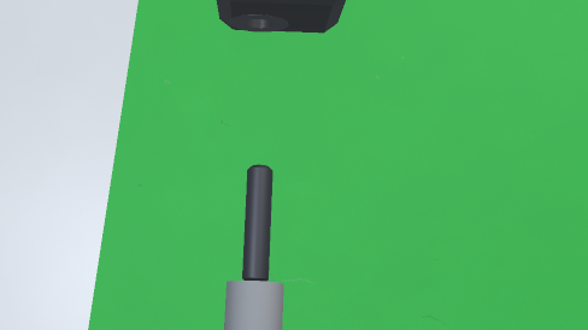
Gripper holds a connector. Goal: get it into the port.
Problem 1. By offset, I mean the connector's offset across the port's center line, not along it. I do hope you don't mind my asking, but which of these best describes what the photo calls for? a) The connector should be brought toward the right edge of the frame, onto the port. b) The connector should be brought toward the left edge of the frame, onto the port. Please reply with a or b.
b

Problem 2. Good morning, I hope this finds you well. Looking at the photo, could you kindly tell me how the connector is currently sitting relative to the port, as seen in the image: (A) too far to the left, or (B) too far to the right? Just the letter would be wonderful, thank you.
B

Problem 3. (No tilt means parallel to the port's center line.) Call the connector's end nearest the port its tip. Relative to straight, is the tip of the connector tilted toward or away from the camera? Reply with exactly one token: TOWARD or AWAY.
AWAY
